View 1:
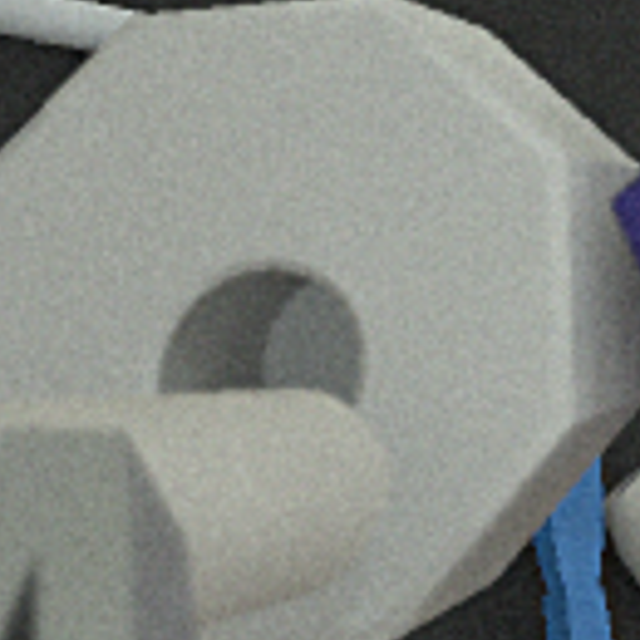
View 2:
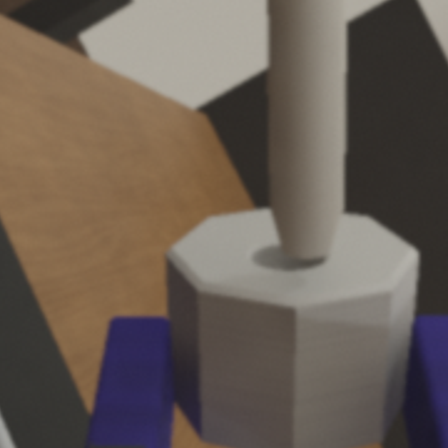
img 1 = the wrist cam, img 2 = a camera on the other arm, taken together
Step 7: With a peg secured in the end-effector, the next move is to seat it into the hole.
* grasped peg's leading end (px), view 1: [326, 486]
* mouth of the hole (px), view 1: [255, 373]
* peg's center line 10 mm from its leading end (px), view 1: [254, 498]
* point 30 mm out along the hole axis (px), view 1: [21, 410]
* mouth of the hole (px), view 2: [288, 254]
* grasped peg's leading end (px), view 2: [306, 250]
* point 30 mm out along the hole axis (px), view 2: [292, 44]
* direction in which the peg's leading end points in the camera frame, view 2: [0.02, 0.90, 0.43]
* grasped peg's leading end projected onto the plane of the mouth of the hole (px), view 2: [305, 274]
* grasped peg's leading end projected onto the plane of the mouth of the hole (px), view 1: [346, 480]
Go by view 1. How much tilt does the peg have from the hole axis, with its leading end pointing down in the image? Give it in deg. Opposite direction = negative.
2.9
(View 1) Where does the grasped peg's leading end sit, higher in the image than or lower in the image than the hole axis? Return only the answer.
lower
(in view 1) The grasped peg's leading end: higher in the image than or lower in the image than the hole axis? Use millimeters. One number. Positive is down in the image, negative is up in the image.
6.6
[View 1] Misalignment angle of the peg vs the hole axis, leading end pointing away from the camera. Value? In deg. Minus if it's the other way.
-2.2
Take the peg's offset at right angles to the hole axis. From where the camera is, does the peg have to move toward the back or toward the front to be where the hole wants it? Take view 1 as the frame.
back
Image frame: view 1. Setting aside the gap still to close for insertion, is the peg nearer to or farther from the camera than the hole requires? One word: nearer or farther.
nearer
